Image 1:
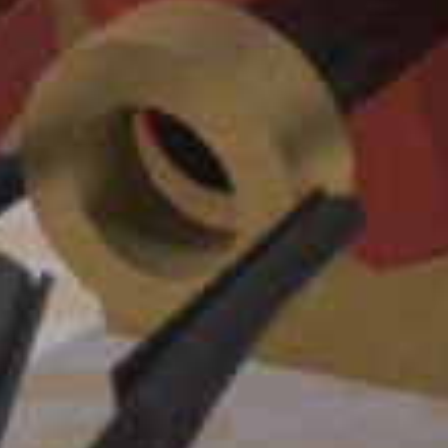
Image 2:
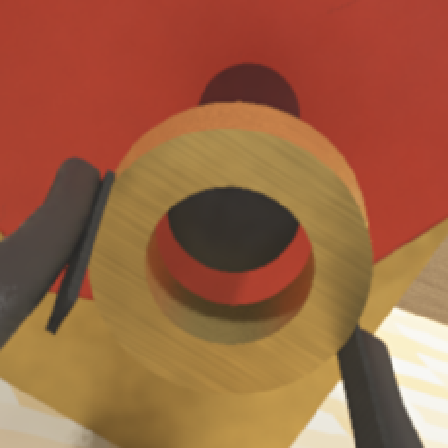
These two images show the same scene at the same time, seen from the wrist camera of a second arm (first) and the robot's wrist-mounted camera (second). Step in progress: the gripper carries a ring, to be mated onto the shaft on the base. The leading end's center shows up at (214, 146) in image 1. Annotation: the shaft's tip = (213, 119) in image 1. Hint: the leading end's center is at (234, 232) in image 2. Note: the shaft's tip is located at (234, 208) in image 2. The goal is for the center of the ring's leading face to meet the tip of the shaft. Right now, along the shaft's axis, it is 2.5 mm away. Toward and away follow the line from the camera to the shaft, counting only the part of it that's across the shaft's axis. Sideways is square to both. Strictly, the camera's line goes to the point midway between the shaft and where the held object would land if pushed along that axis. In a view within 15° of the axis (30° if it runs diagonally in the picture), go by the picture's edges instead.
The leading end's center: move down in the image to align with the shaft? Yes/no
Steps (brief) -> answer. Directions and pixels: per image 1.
Leading end at (214, 146), shaft at (213, 119)
Gap along the axis ≈ 2.5 mm
Pushed straight on, it lands at (225, 137)
Its miss has a component of 22.1 px down in the image
Scale that way ≈ 9.2 px/mm
Offset = 22.1 / 9.2 = 2.4 mm
=> No
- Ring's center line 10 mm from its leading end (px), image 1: (166, 185)
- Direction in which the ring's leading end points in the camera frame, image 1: [0.49, -0.53, 0.69]
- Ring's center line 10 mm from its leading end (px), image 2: (230, 260)
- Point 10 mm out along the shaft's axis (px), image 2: (230, 232)
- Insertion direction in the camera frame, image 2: [0.05, -0.35, 0.94]
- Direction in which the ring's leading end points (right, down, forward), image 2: [0.05, -0.38, 0.92]
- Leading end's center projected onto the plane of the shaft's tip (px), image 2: (234, 226)
